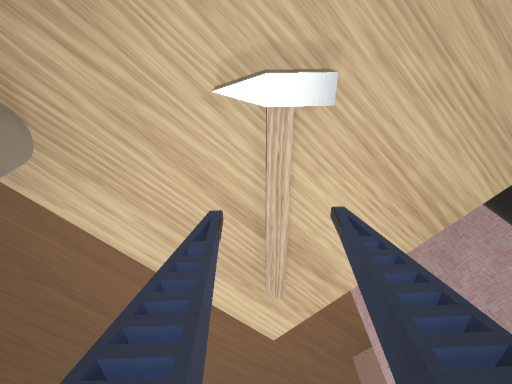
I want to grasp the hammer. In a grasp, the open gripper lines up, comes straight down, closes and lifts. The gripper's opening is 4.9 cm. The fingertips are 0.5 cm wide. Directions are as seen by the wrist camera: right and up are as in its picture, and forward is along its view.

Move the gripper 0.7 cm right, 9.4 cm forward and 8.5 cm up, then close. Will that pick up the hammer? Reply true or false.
false

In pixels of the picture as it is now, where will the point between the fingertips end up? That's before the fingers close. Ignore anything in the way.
(277, 96)

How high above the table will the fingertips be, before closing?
1.3 cm
